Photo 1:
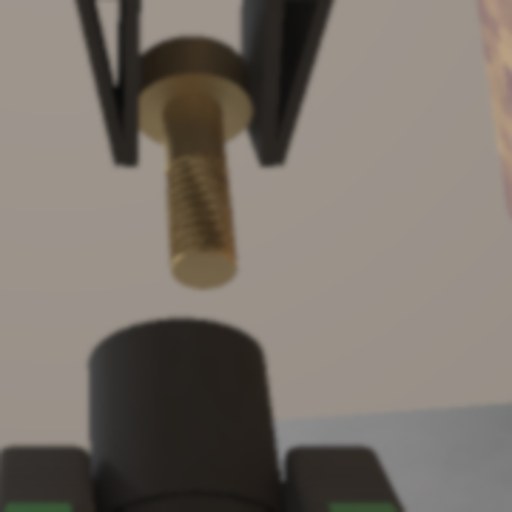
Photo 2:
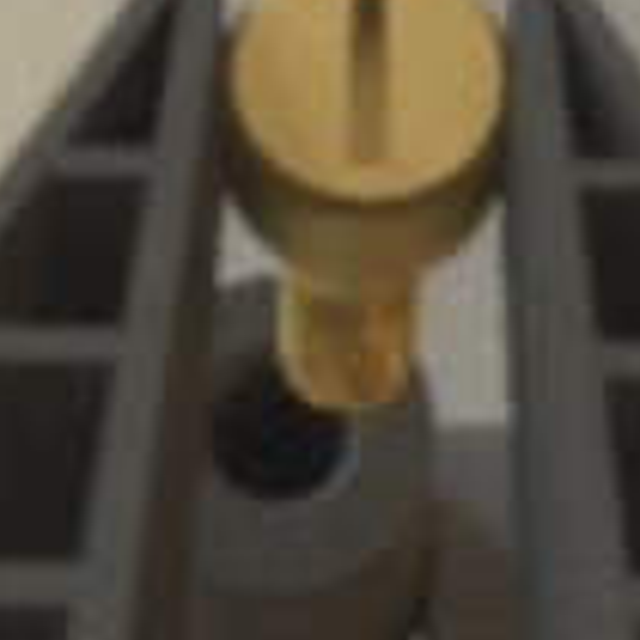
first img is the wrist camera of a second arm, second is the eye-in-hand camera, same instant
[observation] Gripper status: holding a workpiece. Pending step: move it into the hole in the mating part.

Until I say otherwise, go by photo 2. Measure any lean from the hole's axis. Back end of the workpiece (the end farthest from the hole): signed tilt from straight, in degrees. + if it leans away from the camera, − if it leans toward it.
2°
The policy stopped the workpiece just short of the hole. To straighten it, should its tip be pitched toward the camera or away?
Its tip should be pitched away from the camera.
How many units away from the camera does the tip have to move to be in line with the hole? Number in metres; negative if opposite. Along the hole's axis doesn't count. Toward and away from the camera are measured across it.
0.0000
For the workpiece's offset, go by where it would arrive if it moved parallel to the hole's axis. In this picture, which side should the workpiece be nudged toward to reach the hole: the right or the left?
It should be nudged toward the left.
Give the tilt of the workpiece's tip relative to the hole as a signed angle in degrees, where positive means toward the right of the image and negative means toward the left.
-2°
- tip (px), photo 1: (204, 271)
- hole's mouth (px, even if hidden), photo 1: (176, 363)
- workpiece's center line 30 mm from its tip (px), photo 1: (189, 71)
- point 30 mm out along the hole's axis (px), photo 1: (158, 133)
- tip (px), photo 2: (346, 346)
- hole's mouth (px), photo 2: (279, 426)
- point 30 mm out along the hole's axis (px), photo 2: (273, 193)
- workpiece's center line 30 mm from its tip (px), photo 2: (367, 73)
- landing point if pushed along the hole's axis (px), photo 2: (345, 424)
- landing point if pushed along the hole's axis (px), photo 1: (213, 364)
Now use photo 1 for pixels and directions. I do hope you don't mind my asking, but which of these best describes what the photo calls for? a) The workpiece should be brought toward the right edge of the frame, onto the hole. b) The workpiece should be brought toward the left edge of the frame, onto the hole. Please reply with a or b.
b
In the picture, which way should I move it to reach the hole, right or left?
left
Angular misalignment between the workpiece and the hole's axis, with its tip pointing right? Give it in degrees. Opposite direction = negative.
-1
